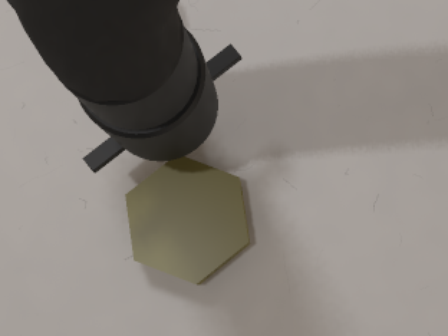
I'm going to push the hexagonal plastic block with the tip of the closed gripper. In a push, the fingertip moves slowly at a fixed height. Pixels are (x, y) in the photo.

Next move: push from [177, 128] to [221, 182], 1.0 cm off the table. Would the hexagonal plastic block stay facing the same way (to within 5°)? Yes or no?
No
